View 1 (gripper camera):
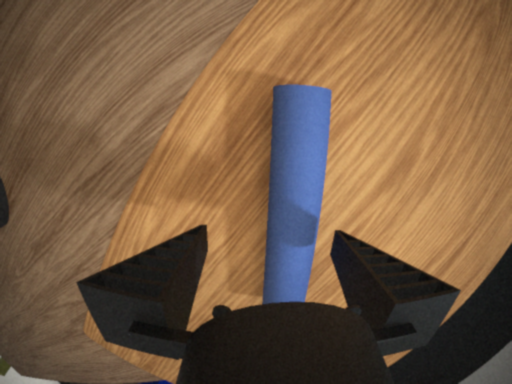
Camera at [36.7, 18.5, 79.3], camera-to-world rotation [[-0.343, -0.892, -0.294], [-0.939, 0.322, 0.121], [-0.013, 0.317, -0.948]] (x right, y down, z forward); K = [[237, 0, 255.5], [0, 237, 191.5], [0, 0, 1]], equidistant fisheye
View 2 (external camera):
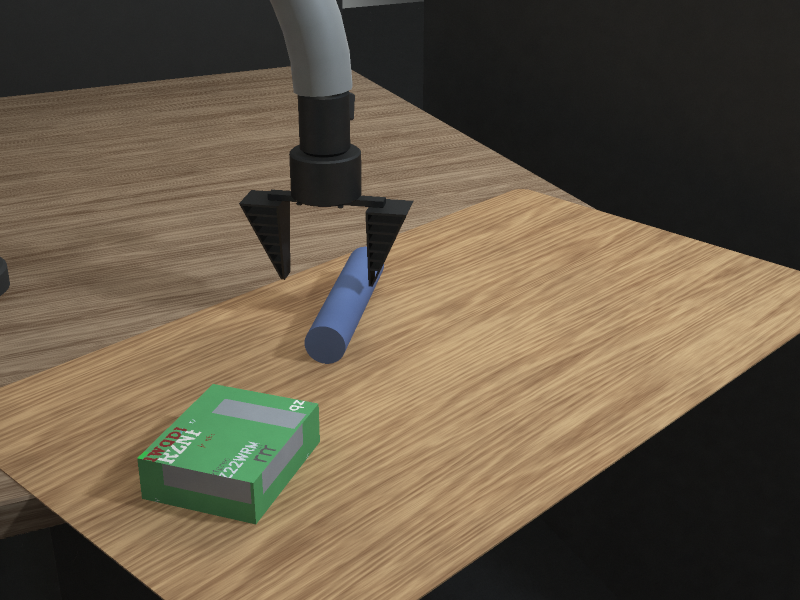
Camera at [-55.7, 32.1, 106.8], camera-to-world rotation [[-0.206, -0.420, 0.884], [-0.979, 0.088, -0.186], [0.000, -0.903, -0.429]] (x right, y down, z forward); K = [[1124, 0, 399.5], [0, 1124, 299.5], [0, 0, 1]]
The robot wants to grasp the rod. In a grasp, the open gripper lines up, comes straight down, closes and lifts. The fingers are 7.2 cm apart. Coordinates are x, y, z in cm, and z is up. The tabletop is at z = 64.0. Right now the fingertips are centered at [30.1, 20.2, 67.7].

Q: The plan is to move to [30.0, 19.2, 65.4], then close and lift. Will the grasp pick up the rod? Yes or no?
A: Yes
